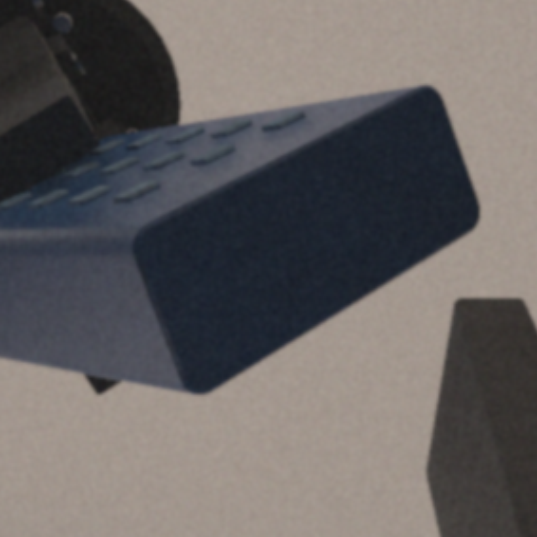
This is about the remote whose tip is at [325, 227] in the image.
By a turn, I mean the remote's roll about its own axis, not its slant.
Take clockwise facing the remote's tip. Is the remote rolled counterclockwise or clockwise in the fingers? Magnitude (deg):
clockwise, 12 degrees
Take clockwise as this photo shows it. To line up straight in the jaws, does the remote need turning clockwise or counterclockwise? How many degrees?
counterclockwise, 12 degrees
